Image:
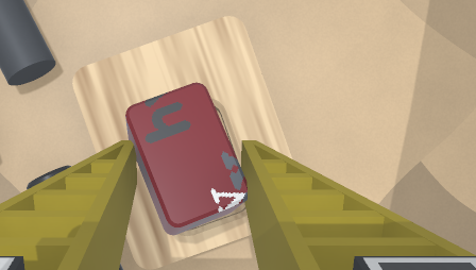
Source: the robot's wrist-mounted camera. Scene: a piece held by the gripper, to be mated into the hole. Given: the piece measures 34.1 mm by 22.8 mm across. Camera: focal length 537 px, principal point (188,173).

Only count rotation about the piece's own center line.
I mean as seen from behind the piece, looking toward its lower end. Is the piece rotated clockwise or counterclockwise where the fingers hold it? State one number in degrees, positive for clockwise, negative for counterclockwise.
-22
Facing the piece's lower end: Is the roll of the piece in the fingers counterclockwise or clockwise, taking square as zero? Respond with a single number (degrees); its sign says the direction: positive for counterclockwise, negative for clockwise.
-22
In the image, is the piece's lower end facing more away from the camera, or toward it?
Away
